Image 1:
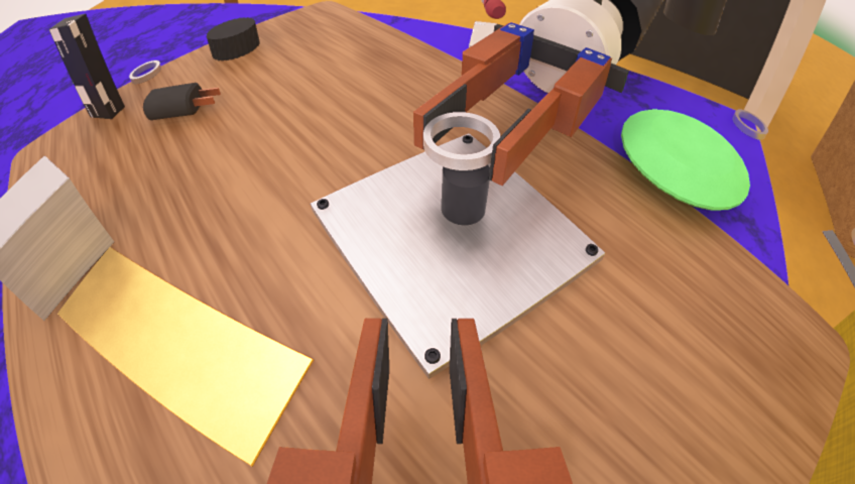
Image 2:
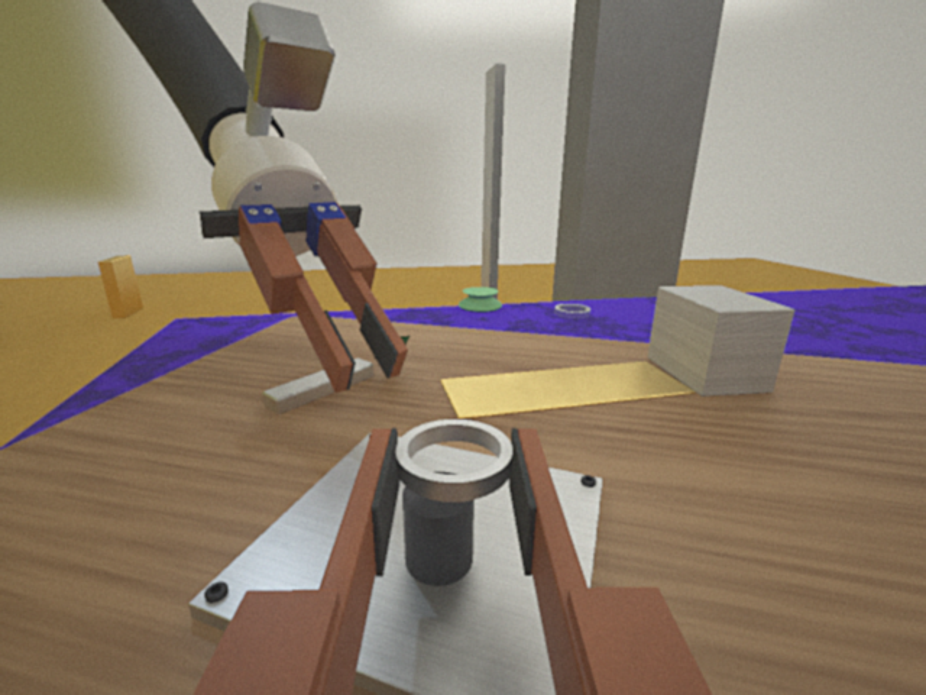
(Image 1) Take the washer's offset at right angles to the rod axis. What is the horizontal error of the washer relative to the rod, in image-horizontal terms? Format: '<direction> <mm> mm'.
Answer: left 3.4 mm
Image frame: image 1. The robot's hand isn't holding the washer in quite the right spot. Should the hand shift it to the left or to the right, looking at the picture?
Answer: It should shift it to the right.
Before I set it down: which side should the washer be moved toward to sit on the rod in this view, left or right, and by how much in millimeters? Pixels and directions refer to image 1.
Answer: Right, 3.4 millimeters
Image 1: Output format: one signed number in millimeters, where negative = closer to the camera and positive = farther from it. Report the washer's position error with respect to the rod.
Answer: 4.3
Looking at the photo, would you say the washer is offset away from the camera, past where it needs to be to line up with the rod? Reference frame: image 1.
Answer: Yes
